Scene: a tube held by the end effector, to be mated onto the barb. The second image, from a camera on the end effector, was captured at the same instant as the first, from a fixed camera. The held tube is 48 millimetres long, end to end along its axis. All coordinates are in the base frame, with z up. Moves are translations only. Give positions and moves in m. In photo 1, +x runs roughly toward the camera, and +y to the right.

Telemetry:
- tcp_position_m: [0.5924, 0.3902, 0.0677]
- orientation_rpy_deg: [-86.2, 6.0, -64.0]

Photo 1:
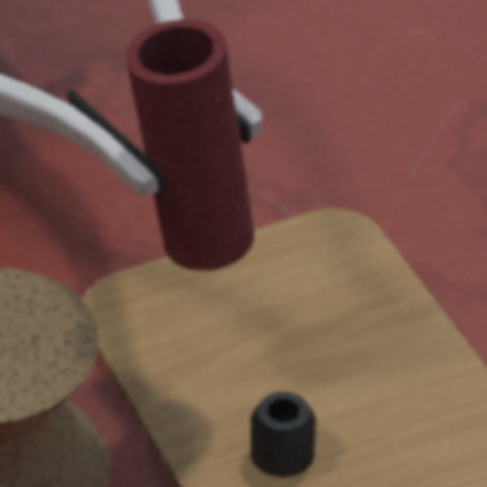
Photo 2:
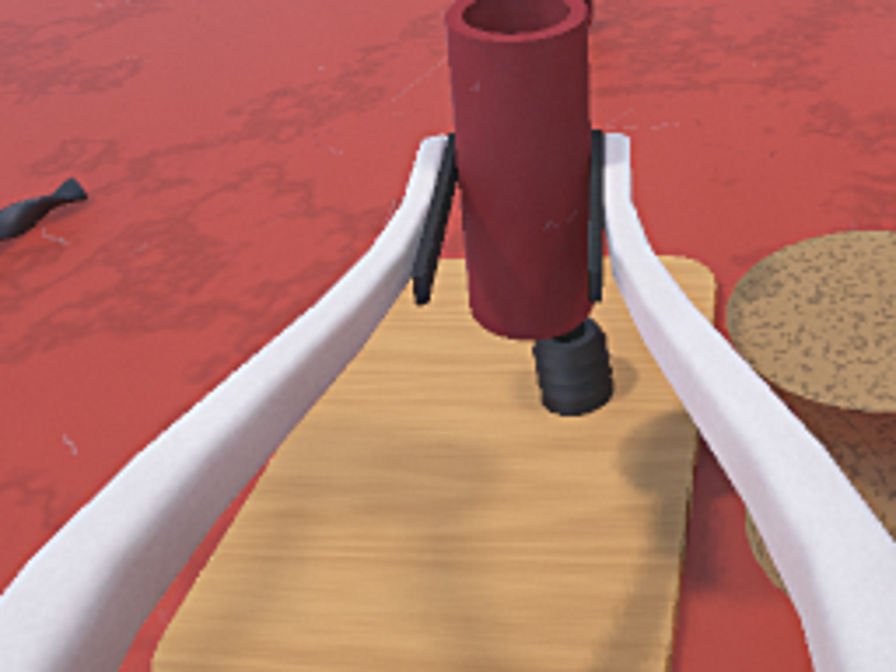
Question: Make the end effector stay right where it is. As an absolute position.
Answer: [0.5924, 0.3902, 0.0677]
